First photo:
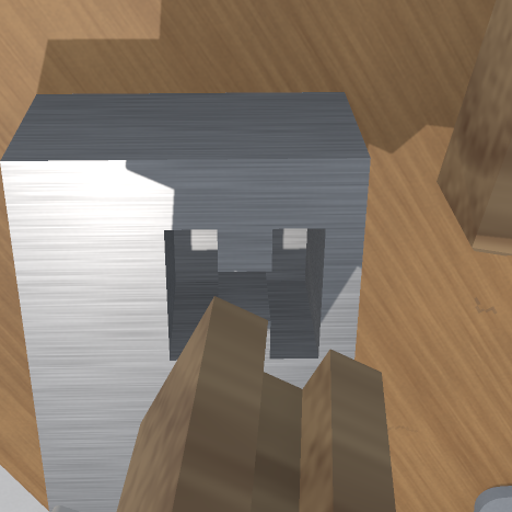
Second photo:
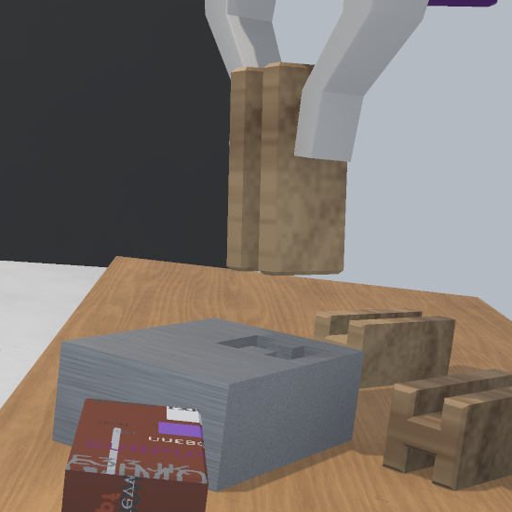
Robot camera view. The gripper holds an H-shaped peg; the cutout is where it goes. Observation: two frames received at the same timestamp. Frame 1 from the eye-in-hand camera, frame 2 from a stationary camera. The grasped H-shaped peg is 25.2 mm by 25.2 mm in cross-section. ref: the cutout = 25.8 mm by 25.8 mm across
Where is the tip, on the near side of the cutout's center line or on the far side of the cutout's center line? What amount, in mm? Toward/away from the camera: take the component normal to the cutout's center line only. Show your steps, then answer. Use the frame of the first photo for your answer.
The first photo: tip at (257, 392), cutout at (244, 297)
The second photo: tip at (284, 272), cutout at (272, 347)
Let g be the gap along the axis, d the offset away from the first photo's camera, and s the offset to the right in the first photo
s ≈ 1.1 mm
In the first photo it looks 13.5 mm out along the axis: 0.56 g + 0.83 d - 0.01 s = 13.5
In the second photo it looks 22.8 mm out along the axis: 0.98 g - 0.17 d - 0.08 s = 22.8
Solving: g = 23.4 mm, d = 0.5 mm
So: 0.5 mm to the far side

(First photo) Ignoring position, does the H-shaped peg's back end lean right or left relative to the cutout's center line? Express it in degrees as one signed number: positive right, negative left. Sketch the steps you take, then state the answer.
Tip at (257, 392)
20 mm back along its center line: (246, 503)
If it were straight, that would be at (265, 503)
The difference has a component of 18.3 px left
At about 8.31 px/mm, that's 18.3 / 8.31 = 2.2 mm
Its back end leans asin(2.2 / 20) = 6° that way, so its tip points right
So: -6

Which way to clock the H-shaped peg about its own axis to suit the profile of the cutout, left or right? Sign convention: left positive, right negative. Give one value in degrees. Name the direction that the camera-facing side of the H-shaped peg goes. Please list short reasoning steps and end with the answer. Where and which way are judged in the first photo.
Across its tip, its midline runs from (184, 360) to (328, 424)
Matched to the cutout, that would run from (177, 388) to (338, 397)
So it's rolled about 26° right
So: 26
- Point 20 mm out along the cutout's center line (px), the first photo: (249, 374)
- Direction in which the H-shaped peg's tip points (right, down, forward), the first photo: [0.08, -0.45, 0.89]
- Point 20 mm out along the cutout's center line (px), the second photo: (280, 282)
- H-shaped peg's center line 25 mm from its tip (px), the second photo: (286, 188)
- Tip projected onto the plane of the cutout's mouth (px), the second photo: (274, 347)
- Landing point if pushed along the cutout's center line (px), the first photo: (251, 299)
